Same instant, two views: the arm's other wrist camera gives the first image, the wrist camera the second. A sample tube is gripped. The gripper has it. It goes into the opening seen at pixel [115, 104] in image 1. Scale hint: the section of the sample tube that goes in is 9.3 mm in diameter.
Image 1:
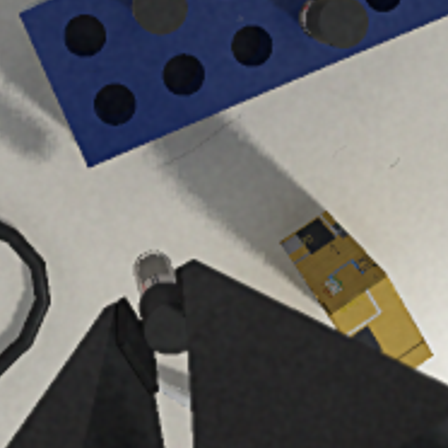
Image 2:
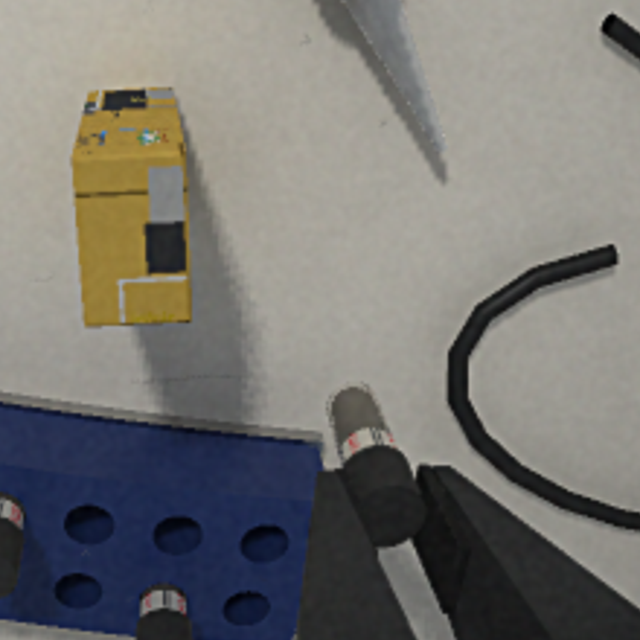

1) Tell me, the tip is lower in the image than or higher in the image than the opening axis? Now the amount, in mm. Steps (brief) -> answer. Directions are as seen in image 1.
Tip at [152, 267], opening at [115, 104]
Gap along the axis ≈ 7.7 mm
Pushed straight in, it lands at [150, 257]
Its miss has a component of 153.2 px down in the image
Scale that way ≈ 4.05 px/mm
Offset = 153.2 / 4.05 = 37.8 mm
Answer: Lower, 37.8 mm
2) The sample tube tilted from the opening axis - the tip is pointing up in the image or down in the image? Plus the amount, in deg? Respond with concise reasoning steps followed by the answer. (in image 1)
Tip at [152, 267]
30 mm back along its center line: [168, 316]
If it were straight, that would be at [161, 318]
The difference has a component of 1.5 px up in the image
At about 4.52 px/mm, that's 1.5 / 4.52 = 0.3 mm
Its back end leans asin(0.3 / 30) = 1° that way, so its tip points down in the image
Answer: Down, 1 degree
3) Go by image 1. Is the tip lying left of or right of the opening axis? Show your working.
Tip at [152, 267], opening at [115, 104]
Gap along the axis ≈ 7.7 mm
Pushed straight in, it lands at [150, 257]
Its miss has a component of 36.4 px right
Scale that way ≈ 4.14 px/mm
Offset = 36.4 / 4.14 = 8.8 mm
Answer: Right
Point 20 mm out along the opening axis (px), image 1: [116, 118]
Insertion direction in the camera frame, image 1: [-0.02, -0.24, 0.97]
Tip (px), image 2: [351, 403]
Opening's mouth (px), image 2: [264, 544]
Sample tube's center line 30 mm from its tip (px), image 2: [380, 493]
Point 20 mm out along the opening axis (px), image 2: [276, 607]
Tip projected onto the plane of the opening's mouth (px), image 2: [343, 383]
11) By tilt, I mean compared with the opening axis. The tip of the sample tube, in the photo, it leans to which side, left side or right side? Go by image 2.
right
